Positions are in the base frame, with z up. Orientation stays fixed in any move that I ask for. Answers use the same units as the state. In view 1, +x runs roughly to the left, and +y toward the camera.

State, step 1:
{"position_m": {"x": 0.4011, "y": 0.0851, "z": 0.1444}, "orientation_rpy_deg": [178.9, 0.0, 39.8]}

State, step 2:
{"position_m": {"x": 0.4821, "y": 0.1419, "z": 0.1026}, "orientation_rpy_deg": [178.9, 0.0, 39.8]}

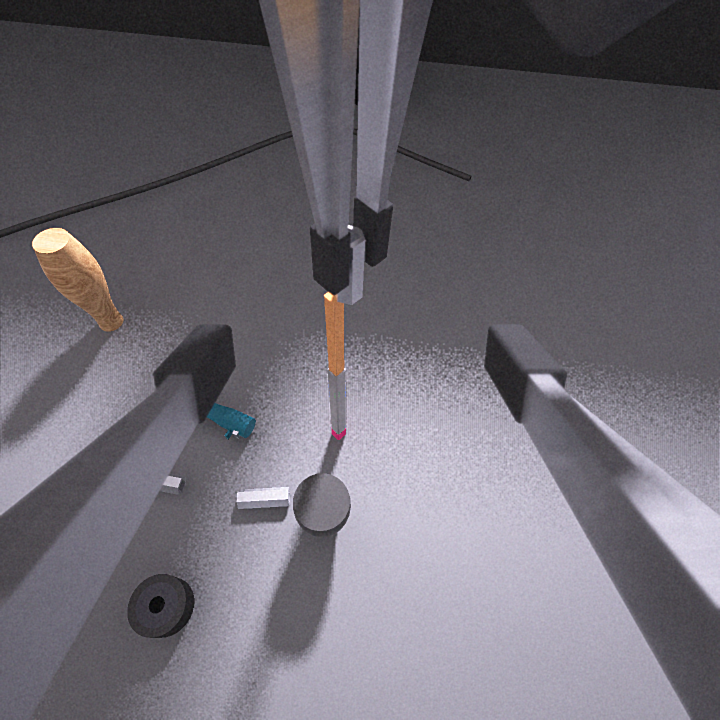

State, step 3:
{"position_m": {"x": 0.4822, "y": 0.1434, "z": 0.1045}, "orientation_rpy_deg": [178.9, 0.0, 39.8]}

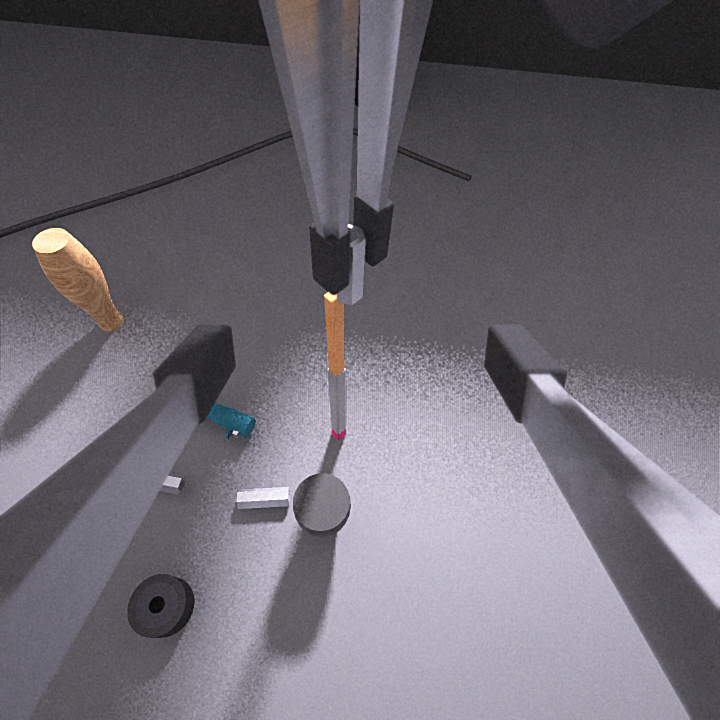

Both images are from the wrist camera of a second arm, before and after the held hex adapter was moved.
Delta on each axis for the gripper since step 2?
{"x": 0.0001, "y": 0.0015, "z": 0.0019}
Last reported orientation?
[178.9, 0.0, 39.8]
